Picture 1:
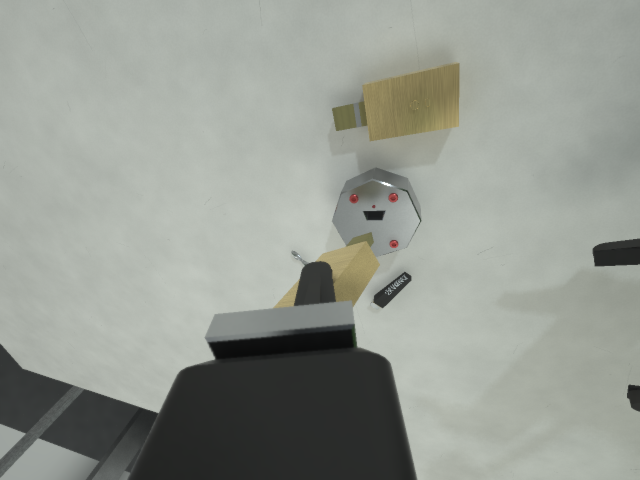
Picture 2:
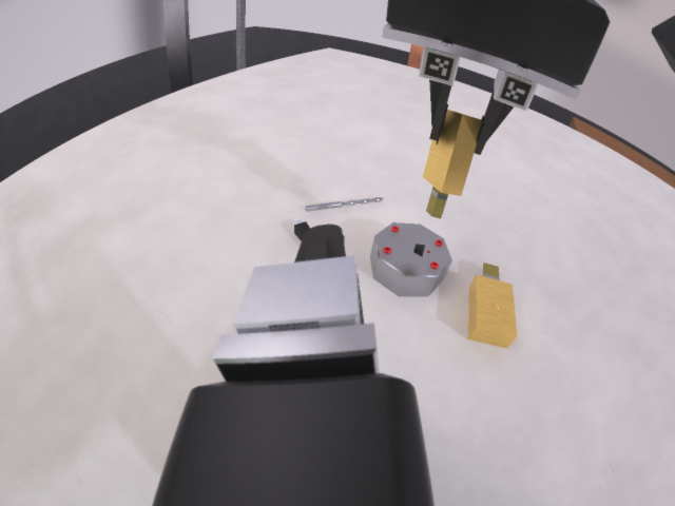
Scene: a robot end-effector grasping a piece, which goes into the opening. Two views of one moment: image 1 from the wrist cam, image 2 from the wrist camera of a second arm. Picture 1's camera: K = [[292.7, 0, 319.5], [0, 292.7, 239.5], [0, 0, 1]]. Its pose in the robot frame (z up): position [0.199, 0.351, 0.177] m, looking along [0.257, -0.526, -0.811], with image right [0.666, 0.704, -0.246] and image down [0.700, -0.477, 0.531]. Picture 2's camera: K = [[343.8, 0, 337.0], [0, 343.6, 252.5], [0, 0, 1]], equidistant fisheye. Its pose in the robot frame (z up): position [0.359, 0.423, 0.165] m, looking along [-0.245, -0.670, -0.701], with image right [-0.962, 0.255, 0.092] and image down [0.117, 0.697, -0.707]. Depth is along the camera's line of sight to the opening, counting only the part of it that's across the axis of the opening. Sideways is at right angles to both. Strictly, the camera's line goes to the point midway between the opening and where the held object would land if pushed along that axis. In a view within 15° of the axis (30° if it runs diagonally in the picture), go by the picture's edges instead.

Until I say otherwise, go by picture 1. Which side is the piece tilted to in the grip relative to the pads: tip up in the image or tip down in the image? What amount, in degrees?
1° up
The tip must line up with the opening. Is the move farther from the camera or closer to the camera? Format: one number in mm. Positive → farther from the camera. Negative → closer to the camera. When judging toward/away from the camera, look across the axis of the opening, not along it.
0.4
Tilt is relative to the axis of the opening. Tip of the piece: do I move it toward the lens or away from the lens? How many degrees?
Away from the lens, 5°
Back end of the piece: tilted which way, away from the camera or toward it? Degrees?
Away from the camera, 5°
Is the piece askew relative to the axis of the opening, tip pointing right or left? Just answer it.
right
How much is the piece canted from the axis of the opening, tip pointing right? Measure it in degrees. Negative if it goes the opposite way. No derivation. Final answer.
16
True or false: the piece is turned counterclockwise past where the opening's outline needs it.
True
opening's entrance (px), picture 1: x=374, y=215
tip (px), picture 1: x=365, y=239
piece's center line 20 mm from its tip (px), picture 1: x=348, y=260
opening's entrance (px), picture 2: x=419, y=249
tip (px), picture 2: x=432, y=214
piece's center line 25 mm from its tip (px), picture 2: x=444, y=175
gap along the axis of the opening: 27.6 mm
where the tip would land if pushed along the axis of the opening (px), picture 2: x=421, y=247
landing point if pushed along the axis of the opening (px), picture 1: x=370, y=214
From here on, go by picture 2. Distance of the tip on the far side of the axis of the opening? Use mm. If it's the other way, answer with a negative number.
2.2
